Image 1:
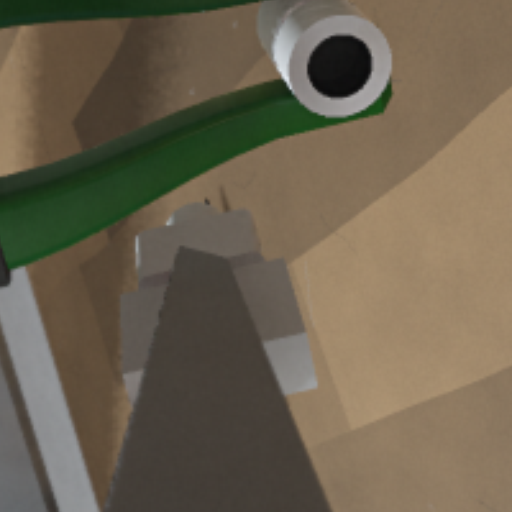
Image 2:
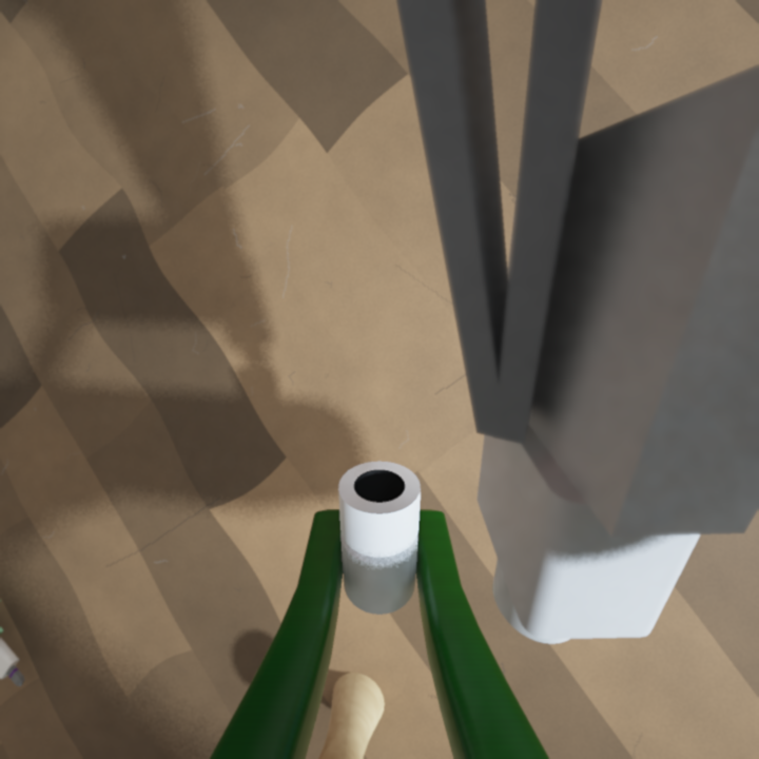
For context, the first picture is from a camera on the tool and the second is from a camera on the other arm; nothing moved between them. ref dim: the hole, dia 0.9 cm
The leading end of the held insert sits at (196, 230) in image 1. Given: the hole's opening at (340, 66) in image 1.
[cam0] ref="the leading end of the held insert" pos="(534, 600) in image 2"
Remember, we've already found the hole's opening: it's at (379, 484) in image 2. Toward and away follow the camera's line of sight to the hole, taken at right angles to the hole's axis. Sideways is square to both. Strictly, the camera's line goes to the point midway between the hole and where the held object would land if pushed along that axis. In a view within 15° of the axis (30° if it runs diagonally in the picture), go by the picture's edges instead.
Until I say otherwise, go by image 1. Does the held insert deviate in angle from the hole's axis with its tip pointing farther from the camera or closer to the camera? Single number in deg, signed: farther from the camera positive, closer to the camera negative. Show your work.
Tip at (196, 230)
10 mm back along its center line: (201, 261)
If it were straight, that would be at (208, 262)
The difference has a component of 3.8 px closer to the camera
At about 7.04 px/mm, that's 3.8 / 7.04 = 0.5 mm
Its back end leans asin(0.5 / 10) = 3° that way, so its tip points farther from the camera
Answer: 3
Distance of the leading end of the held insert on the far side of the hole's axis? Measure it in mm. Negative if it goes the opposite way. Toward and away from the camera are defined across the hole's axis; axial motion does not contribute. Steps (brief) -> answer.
Image 1: tip at (196, 230), hole at (340, 66)
Image 2: tip at (534, 600), hole at (379, 484)
Let g be the gap along the axis, d the offset away from image 1's camera, and s the offset to the right in image 1
s ≈ -27.3 mm
In image 1 it looks 4.9 mm out along the axis: 0.38 g + 0.91 d + 0.18 s = 4.9
In image 2 it looks -11.6 mm out along the axis: 0.79 g + 0.17 d + 0.59 s = -11.6
Solving: g = 3.7 mm, d = 9.2 mm
Answer: 9.2
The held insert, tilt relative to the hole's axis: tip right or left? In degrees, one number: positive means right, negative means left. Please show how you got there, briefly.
Tip at (196, 230)
10 mm back along its center line: (201, 261)
If it were straight, that would be at (208, 262)
The difference has a component of 5.0 px left
At about 7.85 px/mm, that's 5.0 / 7.85 = 0.6 mm
Its back end leans asin(0.6 / 10) = 3° that way, so its tip points right
Answer: 3
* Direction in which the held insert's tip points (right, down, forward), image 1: [-0.11, -0.36, 0.93]
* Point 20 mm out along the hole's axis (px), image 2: (379, 377)
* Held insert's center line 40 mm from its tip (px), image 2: (647, 147)
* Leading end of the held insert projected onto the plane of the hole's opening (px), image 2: (528, 624)
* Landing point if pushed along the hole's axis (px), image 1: (192, 219)
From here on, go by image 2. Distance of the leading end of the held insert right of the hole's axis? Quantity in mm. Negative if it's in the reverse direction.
21.0
